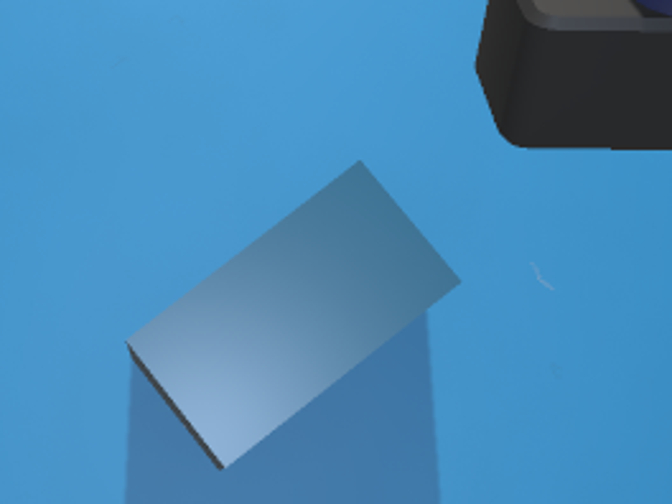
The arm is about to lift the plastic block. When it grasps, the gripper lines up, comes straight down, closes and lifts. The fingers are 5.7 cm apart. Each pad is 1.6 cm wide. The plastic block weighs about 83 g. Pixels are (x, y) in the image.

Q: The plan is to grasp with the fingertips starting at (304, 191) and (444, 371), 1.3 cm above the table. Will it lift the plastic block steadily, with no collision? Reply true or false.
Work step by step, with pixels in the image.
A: Way in: clear.
The fingers overlap it by 2.4 cm from their tips.
Width at the pads: 3.6 cm
Once gripped, the pads press on it head-on.
Weight: about 83 g
Center of mass: (286, 322), 2.5 cm horizontally from the middle of where it's gripped
The pads can hold that.
Answer: true
